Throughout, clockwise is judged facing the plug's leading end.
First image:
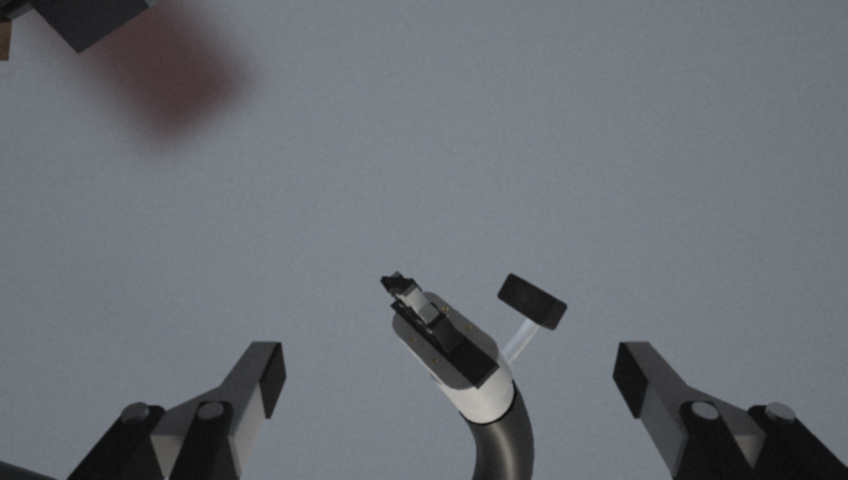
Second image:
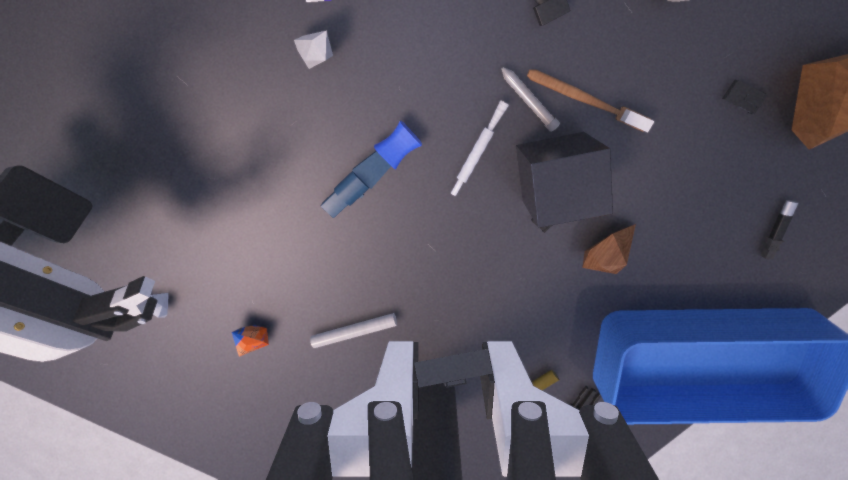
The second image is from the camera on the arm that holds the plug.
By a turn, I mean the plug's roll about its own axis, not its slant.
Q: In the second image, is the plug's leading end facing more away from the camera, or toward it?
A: away
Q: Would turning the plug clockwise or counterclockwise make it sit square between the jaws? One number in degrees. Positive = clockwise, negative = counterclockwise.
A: -10
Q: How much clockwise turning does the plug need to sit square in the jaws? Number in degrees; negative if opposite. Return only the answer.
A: -10
